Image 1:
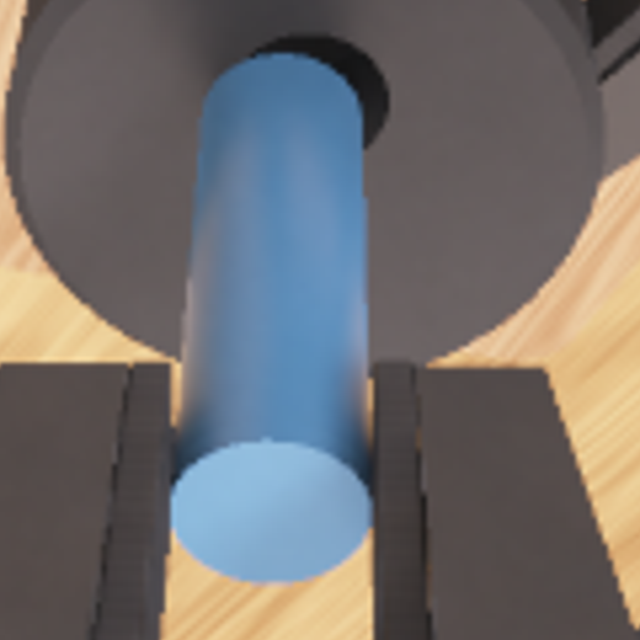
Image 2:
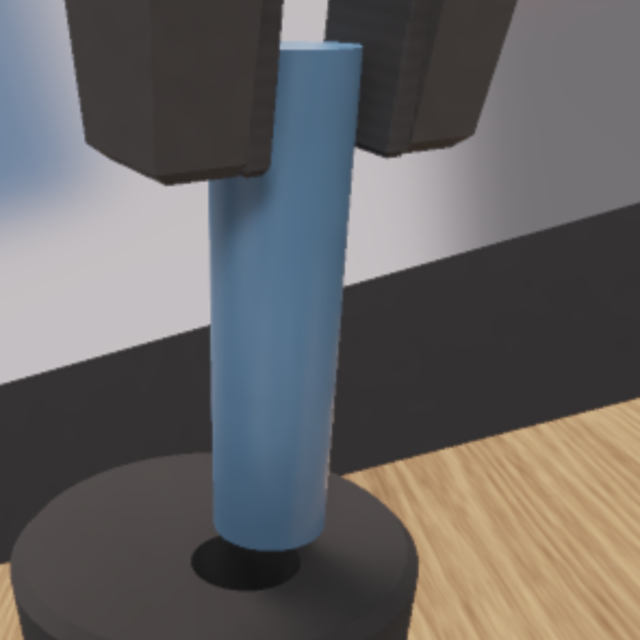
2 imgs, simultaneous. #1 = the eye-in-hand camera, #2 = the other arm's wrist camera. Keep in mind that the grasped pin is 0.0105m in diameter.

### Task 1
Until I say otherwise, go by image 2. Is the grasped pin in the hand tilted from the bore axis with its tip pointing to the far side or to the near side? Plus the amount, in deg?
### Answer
0°
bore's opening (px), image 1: (308, 102)
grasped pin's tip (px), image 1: (281, 122)
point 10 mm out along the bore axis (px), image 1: (308, 190)
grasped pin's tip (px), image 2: (268, 521)
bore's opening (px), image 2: (245, 560)
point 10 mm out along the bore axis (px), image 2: (246, 465)
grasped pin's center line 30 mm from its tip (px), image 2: (280, 149)
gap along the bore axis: 4.3 mm
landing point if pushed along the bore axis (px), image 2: (267, 559)
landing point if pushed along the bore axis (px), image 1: (282, 86)
